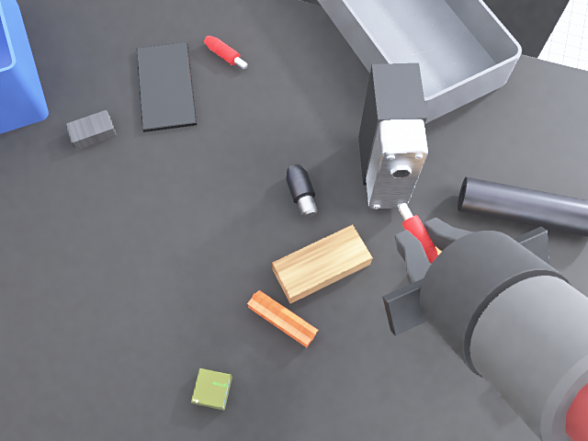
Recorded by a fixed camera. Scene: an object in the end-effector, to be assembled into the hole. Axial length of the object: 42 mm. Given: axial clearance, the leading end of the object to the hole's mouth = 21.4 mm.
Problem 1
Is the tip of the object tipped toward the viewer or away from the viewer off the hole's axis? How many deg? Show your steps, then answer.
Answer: If it were straight, the object would be seen about 66° from end-on
It's seen about 72° from end-on
Its rear end leans 72 - 66 = 6° away from the viewer, so its tip points toward the viewer
Answer: Toward, 6°
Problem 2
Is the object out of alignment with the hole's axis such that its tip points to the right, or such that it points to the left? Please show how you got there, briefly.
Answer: Tip at (401, 205)
30 mm back along its center line: (425, 247)
If it were straight, that would be at (407, 250)
The difference has a component of 18.4 px to the right
At about 1.71 px/mm, that's 18.4 / 1.71 = 10.8 mm
Its rear end leans asin(10.8 / 30) = 21° that way, so its tip points to the left
Answer: Left
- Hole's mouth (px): (401, 173)
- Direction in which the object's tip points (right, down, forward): [-0.41, -0.84, 0.35]
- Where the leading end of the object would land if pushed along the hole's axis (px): (397, 174)
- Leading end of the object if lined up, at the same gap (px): (405, 204)
